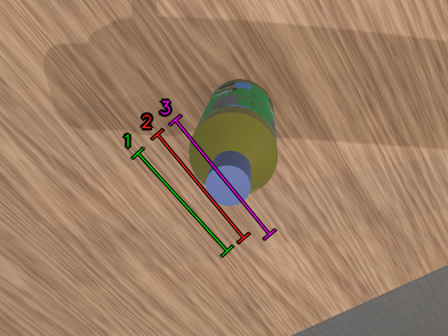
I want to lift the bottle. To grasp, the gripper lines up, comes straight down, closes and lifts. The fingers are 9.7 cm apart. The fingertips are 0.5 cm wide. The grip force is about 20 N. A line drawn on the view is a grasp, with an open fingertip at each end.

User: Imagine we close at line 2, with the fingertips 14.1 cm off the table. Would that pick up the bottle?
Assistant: No.
